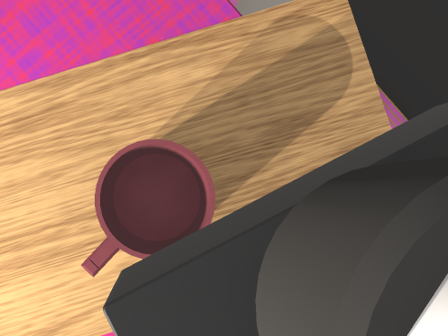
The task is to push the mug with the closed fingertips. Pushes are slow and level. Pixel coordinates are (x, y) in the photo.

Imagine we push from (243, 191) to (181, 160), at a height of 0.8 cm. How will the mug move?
It slides, and turns counterclockwise by about 45° (seen from above).
